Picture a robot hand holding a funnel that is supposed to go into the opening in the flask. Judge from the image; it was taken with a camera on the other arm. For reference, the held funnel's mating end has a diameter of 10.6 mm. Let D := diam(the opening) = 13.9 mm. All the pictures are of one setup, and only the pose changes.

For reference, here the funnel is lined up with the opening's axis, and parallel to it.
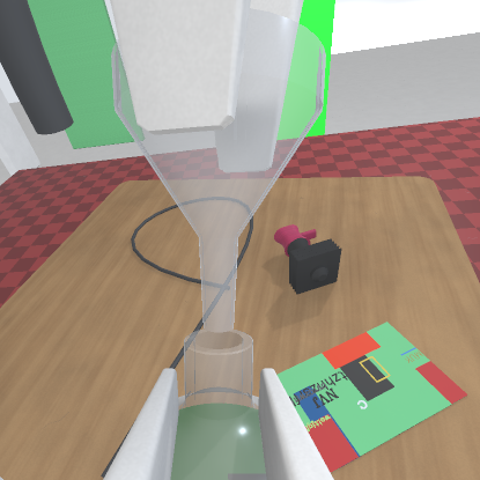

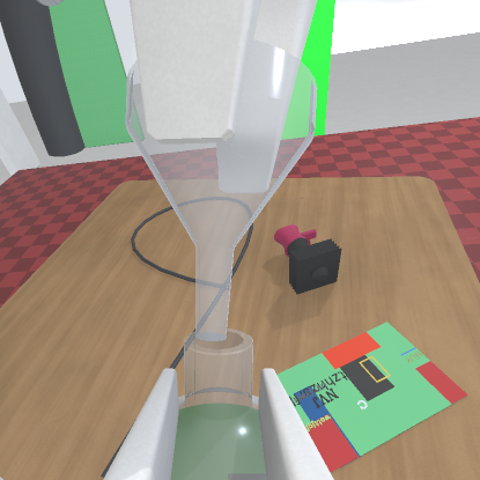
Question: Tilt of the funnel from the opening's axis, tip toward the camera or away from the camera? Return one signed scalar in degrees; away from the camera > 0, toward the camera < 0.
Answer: -8
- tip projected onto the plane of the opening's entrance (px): (210, 340)

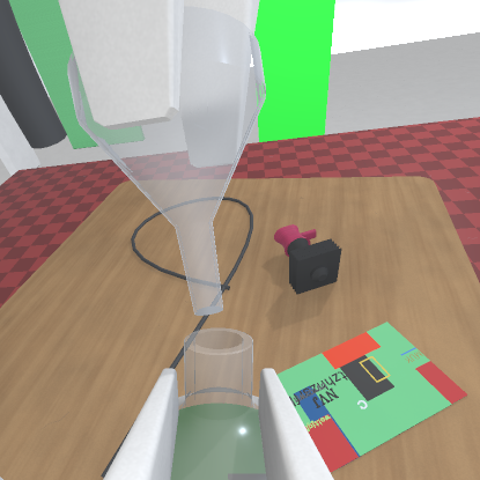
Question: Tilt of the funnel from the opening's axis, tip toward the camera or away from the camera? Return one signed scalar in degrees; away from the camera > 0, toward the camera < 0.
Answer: -5
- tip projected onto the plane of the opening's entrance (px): (209, 334)

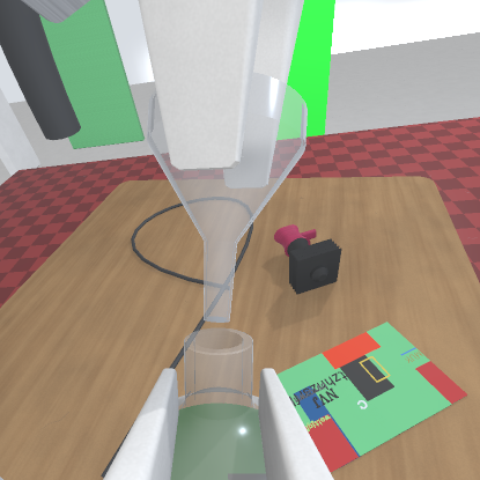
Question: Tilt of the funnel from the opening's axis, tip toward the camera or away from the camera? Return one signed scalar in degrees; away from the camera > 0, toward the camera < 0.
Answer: -10
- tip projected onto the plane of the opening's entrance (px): (216, 323)

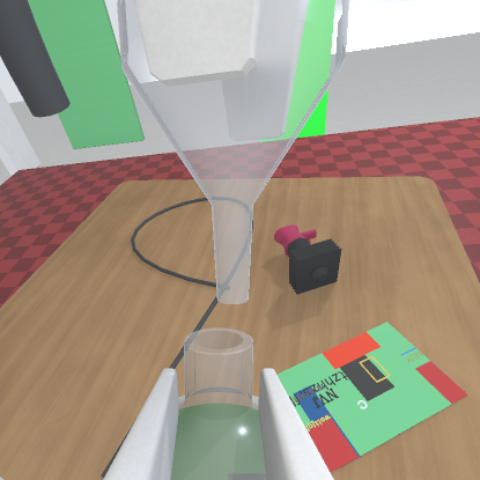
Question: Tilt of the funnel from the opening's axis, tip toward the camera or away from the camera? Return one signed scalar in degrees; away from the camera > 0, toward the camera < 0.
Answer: 2
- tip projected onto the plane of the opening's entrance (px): (232, 340)

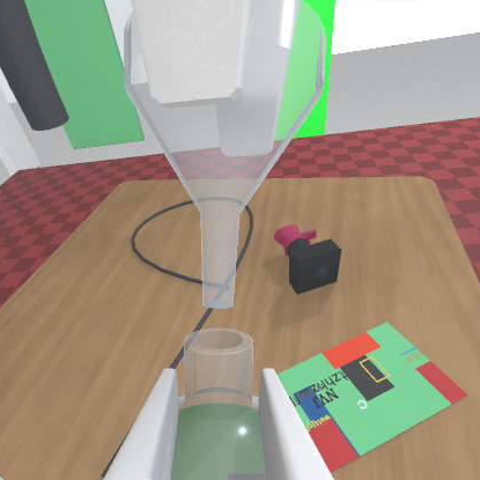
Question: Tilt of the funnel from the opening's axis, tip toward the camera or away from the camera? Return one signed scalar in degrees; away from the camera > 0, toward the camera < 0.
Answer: -4
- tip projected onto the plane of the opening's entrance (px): (217, 338)

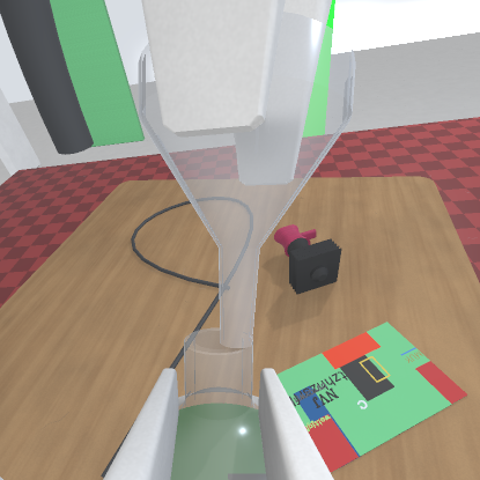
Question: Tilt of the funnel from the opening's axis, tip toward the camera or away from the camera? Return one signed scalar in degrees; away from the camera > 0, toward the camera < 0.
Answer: -4
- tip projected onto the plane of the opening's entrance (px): (236, 346)

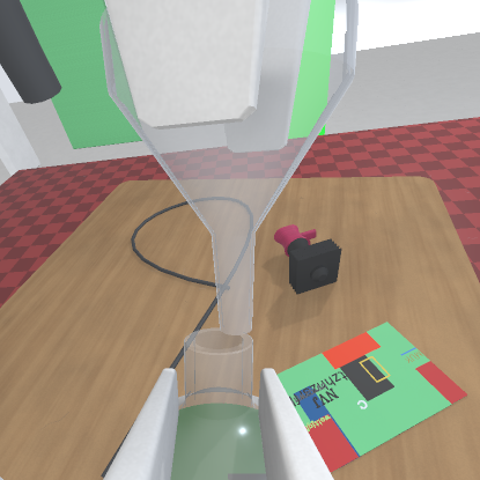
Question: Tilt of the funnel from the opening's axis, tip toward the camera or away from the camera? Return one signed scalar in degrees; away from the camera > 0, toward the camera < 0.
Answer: 6
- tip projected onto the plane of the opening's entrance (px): (235, 346)
